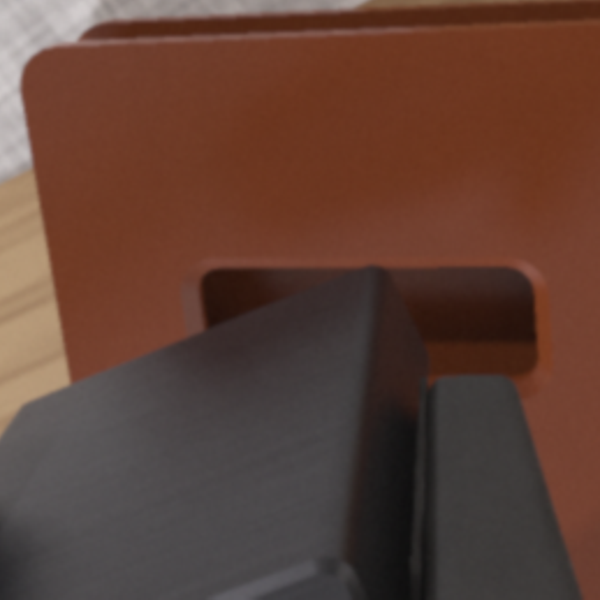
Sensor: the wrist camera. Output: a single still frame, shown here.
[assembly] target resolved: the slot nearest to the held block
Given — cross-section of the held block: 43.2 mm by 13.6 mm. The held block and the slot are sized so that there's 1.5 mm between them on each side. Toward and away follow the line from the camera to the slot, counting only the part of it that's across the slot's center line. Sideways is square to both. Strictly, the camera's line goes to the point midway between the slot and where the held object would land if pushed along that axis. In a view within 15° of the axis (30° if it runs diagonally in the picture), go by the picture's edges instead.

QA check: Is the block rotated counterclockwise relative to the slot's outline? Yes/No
Yes
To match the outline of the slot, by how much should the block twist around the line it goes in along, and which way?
Clockwise, 19°.
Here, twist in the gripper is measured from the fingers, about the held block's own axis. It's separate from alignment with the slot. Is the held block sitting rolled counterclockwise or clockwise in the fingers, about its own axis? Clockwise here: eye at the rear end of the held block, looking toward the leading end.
Counterclockwise
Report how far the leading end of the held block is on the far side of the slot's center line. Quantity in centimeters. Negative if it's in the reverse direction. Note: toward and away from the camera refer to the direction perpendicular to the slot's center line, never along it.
-0.41
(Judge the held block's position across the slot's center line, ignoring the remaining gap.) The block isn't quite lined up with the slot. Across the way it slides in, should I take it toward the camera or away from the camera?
away
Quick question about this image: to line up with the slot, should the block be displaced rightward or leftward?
It should be displaced rightward.
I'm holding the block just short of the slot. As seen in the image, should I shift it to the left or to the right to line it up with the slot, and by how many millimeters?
To the right, 11.5 mm
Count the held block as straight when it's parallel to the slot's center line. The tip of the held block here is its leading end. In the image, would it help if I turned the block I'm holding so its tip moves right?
Yes
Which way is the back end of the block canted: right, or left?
It's canted right.
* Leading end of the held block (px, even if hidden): (223, 385)
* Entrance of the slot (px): (363, 328)
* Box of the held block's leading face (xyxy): [20, 263, 427, 501]
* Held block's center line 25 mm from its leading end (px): (156, 559)
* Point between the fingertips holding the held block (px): (191, 485)
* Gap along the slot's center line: 2.81 cm
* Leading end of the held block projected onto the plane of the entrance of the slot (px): (299, 264)
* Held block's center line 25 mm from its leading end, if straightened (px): (113, 560)
